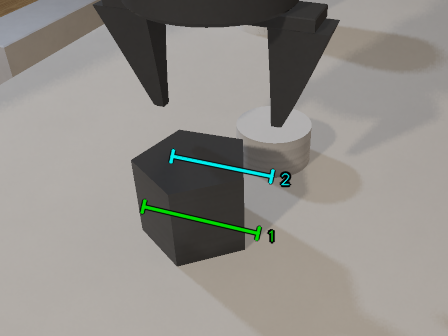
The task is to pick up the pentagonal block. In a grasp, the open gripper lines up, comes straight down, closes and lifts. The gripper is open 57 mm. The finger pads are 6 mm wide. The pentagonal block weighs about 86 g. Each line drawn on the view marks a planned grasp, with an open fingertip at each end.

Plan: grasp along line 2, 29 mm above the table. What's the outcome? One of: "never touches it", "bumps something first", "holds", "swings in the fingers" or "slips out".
holds
